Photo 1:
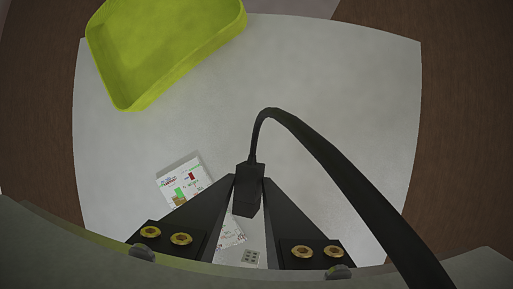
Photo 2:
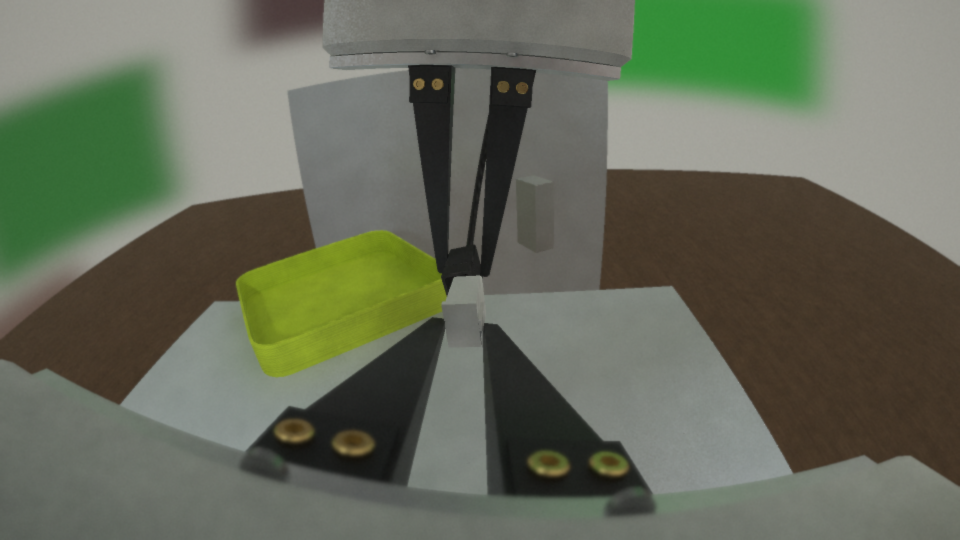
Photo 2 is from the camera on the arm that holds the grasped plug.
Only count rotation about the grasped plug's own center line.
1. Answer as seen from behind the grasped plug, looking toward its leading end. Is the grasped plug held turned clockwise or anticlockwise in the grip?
anticlockwise
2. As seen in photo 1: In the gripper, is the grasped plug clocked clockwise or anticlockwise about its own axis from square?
clockwise
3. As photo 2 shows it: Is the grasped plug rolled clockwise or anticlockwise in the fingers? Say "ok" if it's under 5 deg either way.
anticlockwise
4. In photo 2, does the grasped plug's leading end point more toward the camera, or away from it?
away
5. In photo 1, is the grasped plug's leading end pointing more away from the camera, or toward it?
toward
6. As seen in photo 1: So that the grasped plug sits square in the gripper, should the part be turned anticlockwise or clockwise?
anticlockwise
